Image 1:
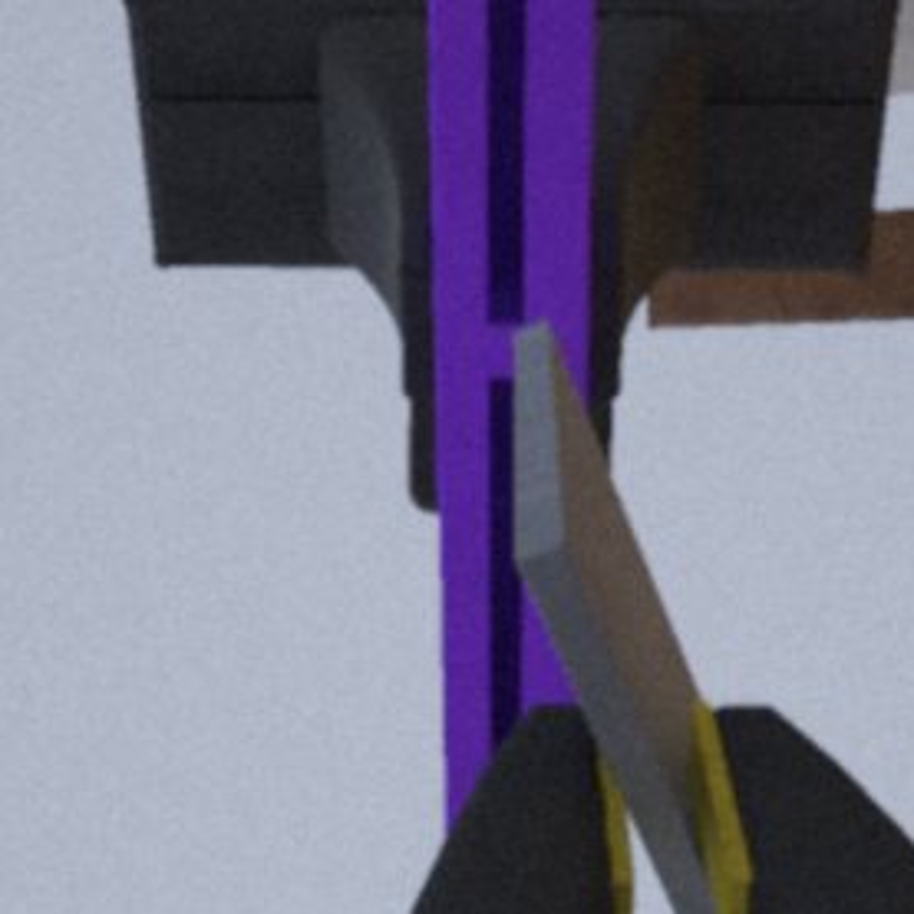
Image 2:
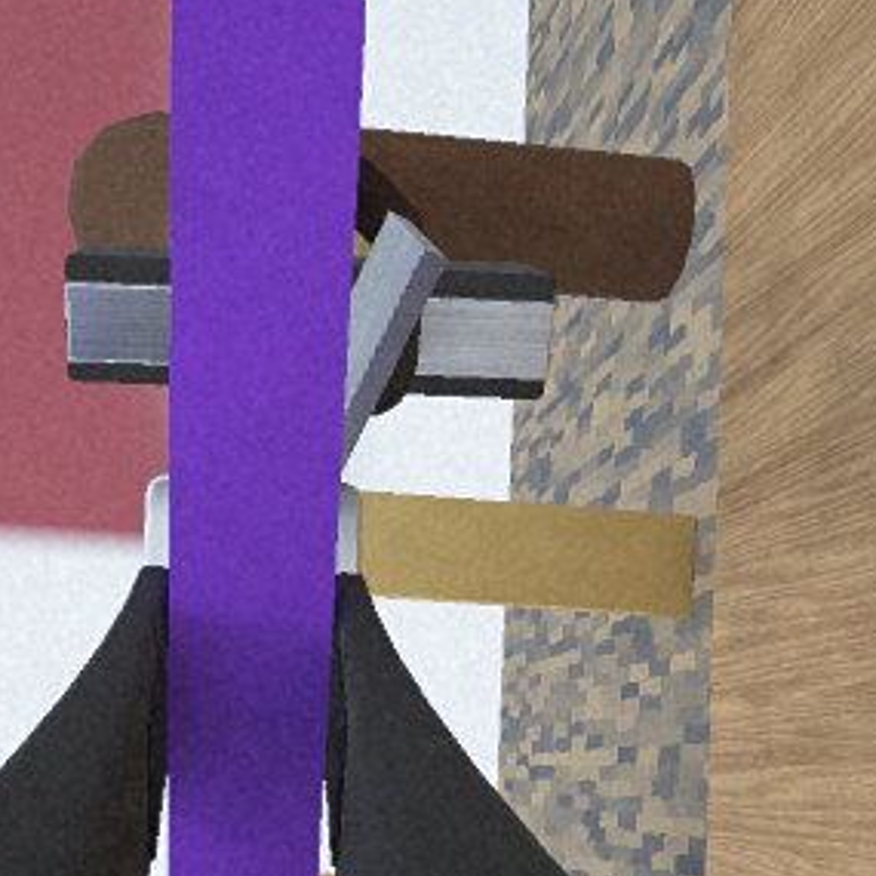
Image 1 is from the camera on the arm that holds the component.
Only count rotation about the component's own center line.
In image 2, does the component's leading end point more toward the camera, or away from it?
Toward
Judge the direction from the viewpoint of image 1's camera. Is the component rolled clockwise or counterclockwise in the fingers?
Counterclockwise
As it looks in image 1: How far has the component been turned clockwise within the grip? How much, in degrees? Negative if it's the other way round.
-23
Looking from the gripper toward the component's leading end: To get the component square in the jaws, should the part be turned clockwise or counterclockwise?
Clockwise
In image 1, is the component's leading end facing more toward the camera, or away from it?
Away
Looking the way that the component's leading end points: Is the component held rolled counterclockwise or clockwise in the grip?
Counterclockwise
